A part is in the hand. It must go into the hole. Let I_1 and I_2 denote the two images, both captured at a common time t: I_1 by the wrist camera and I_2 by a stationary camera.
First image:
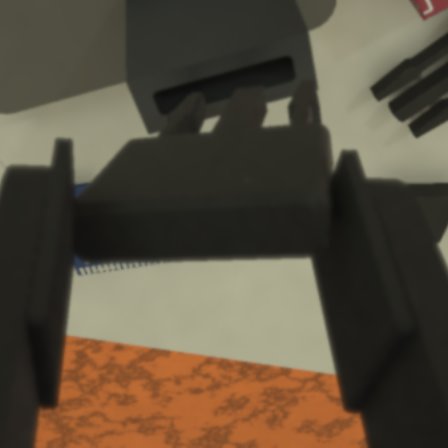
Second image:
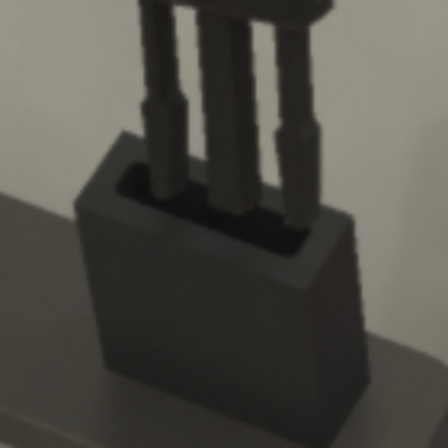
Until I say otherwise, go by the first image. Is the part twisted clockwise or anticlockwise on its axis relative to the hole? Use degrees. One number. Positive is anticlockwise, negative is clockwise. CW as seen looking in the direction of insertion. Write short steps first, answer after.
Across its leading end, its midline runs from (192, 105) to (316, 92)
Matched to the hole, that would run from (193, 109) to (315, 88)
So it's rolled about 4° clockwise
Answer: -4
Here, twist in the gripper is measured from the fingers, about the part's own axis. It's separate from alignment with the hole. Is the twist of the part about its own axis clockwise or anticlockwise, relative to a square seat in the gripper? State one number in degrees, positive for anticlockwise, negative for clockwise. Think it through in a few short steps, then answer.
Across its leading end, its midline runs from (192, 105) to (316, 92)
Square in the fingers, that would run from (191, 90) to (316, 108)
So it's rolled about 14° anticlockwise
Answer: +14
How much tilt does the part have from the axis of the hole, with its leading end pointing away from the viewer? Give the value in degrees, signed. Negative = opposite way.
+24
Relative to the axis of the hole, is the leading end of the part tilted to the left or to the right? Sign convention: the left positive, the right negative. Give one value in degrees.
-13
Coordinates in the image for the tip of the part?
(252, 99)
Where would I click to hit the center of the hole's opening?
(223, 86)
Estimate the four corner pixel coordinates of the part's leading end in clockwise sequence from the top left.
(190, 93), (314, 79), (317, 105), (194, 117)
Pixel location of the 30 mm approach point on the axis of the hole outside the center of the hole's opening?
(250, 217)
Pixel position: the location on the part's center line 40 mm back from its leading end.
(202, 203)
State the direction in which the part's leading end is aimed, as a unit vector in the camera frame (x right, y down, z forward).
[0.26, -0.35, 0.90]
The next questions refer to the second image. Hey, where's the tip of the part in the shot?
(236, 206)
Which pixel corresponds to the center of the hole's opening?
(212, 209)
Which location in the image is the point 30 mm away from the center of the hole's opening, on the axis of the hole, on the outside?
(187, 43)
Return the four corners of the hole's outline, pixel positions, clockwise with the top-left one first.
(133, 158), (315, 226), (293, 261), (110, 192)
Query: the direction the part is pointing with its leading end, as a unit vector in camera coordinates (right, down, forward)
[0.03, 0.85, 0.53]
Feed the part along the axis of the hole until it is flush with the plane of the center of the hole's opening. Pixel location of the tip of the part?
(239, 227)
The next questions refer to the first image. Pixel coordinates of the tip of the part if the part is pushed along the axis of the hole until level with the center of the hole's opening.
(248, 84)
